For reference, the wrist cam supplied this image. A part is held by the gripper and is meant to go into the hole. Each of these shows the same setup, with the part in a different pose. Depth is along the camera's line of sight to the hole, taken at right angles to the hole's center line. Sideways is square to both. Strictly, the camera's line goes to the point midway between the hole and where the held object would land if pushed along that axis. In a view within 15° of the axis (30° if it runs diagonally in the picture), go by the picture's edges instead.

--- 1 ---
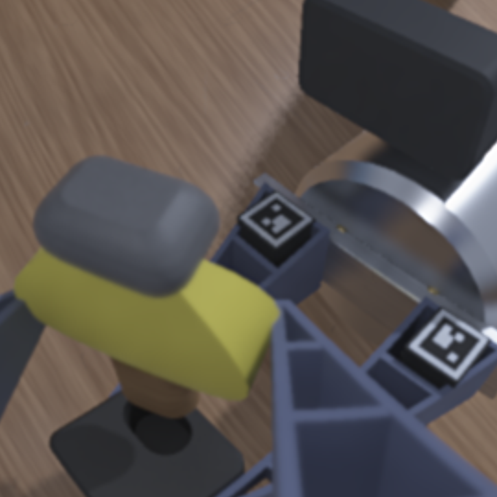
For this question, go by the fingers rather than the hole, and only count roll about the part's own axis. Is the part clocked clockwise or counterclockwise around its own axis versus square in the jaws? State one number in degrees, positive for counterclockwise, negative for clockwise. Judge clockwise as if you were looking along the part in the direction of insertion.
-18.9

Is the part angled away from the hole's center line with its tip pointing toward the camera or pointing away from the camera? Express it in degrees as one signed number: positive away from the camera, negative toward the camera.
-2.0

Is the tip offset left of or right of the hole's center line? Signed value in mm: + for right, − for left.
3.4

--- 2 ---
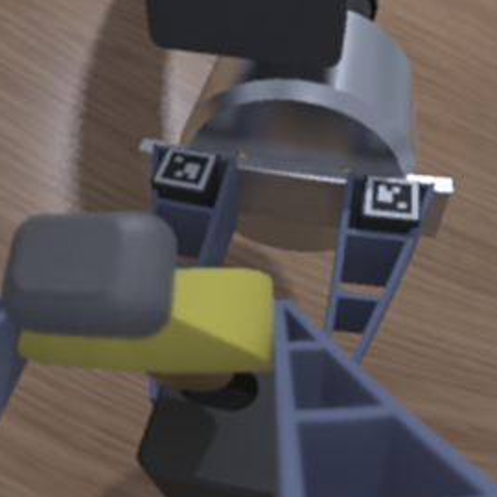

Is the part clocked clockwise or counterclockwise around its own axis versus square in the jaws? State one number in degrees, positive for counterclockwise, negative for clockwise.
1.0

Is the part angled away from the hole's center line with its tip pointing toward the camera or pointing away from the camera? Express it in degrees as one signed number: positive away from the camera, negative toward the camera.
8.5

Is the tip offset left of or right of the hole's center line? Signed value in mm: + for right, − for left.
-4.0

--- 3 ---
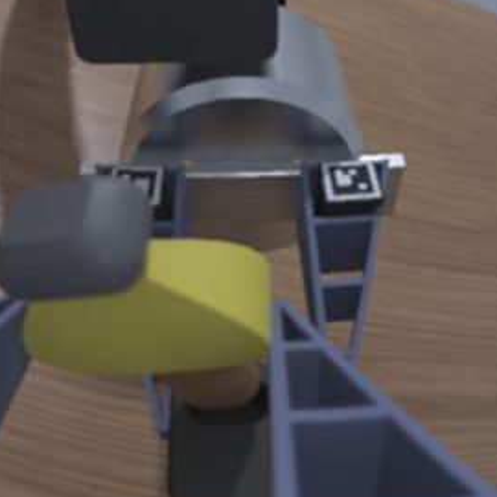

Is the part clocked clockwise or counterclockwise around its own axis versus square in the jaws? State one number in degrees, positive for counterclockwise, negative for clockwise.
0.2

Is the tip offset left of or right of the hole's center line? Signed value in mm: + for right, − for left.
-1.2

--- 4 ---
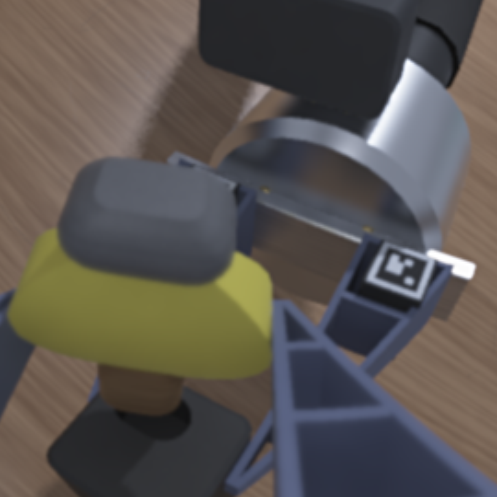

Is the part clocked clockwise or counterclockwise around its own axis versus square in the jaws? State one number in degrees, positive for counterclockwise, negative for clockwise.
0.4

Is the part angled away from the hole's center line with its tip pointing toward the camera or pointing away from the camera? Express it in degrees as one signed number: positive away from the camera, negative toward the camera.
-1.0

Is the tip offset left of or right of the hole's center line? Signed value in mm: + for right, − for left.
-1.4
